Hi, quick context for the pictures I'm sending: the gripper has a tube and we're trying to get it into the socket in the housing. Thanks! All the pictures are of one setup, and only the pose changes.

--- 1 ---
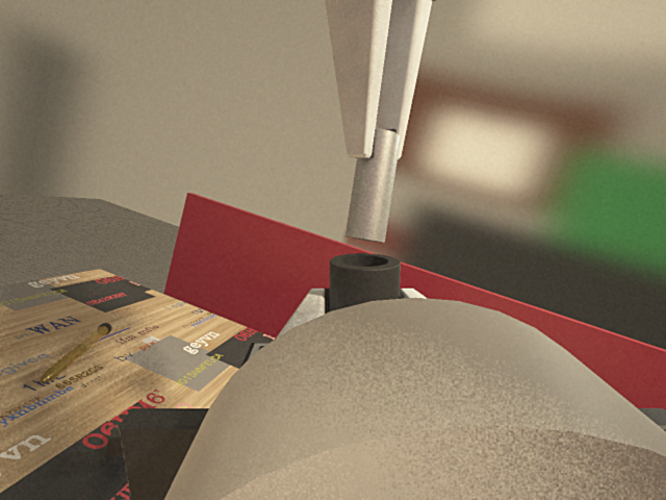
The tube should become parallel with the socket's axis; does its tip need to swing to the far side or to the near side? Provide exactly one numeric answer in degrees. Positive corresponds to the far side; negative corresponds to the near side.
12

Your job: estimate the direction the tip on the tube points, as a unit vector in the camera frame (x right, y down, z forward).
[-0.15, 0.99, 0.01]

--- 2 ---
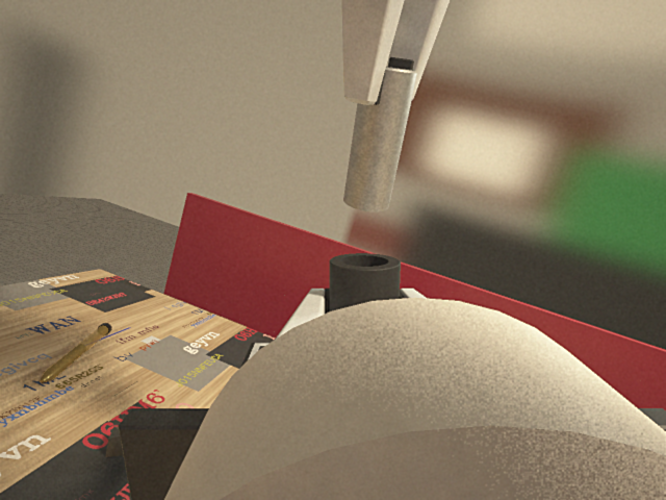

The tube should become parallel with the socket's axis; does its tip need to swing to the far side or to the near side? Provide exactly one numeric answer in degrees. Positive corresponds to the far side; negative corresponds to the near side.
-16

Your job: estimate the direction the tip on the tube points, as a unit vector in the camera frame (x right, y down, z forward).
[-0.12, 0.87, 0.48]

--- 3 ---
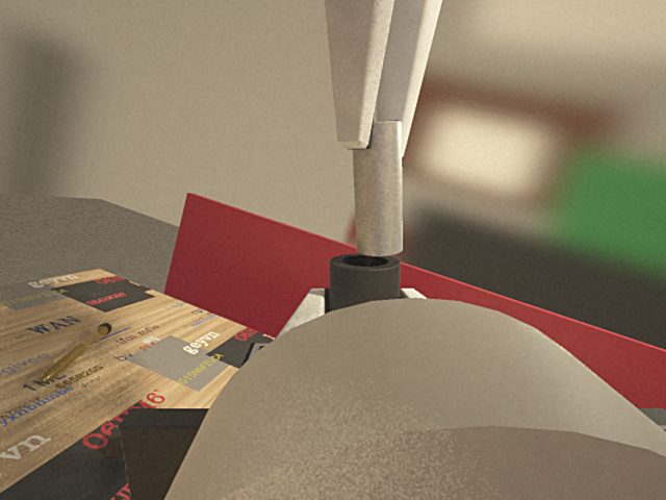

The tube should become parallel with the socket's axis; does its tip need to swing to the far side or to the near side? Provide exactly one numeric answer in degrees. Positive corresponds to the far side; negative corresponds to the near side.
-5

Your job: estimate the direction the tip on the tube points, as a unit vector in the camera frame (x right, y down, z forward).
[0.06, 0.96, 0.28]

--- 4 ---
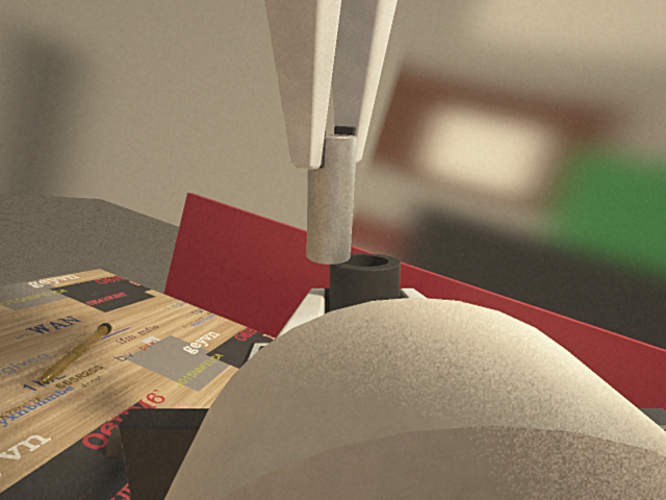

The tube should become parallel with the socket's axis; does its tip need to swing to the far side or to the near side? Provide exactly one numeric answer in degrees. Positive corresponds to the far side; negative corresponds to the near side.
-8

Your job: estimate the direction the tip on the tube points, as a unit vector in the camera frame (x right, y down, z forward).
[-0.04, 0.94, 0.34]

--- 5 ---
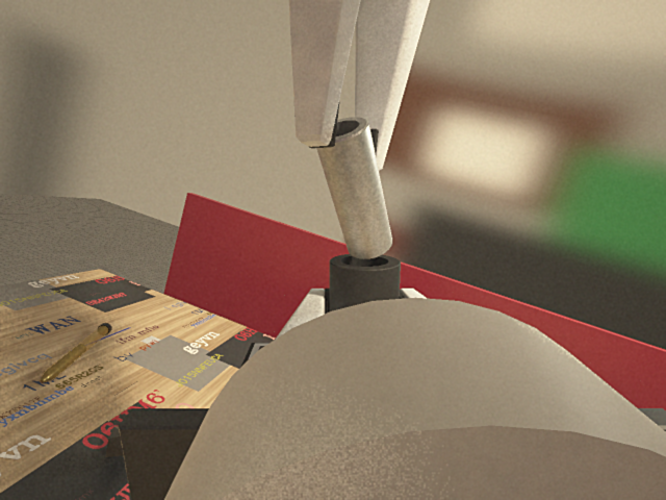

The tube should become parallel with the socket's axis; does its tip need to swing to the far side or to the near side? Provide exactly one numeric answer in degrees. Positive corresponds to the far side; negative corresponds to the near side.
-28

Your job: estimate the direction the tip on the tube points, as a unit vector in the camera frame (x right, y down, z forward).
[0.26, 0.75, 0.61]

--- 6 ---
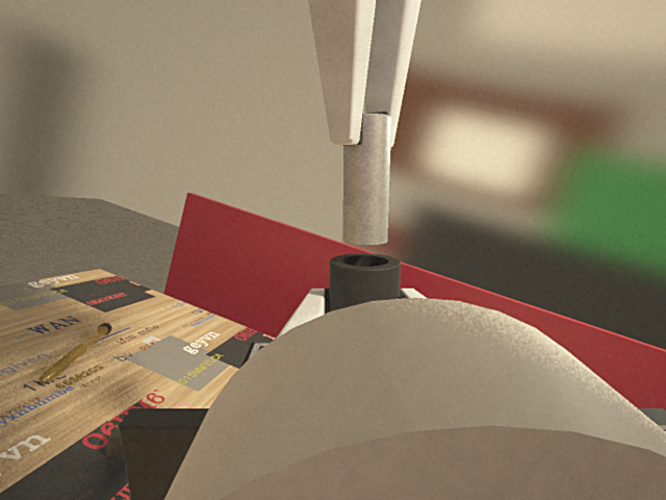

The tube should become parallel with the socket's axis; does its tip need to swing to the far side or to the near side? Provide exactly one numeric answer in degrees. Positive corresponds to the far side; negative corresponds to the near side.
0

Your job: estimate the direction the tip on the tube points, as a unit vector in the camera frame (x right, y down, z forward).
[0.00, 0.98, 0.20]

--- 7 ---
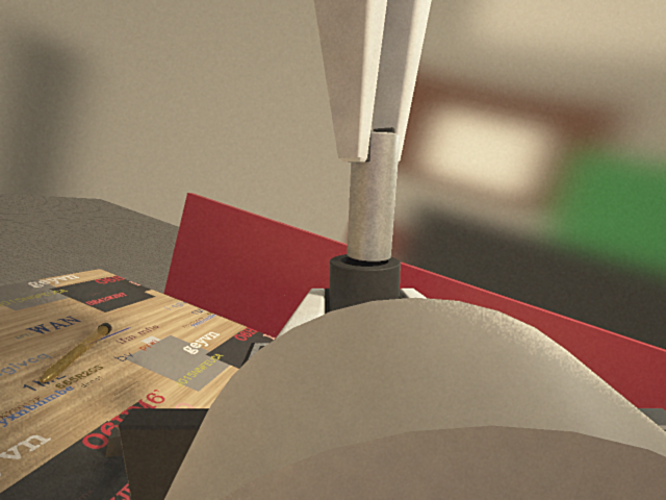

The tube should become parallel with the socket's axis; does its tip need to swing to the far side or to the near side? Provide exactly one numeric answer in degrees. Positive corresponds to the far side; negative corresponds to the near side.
-2

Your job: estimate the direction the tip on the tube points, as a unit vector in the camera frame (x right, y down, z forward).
[-0.03, 0.97, 0.24]
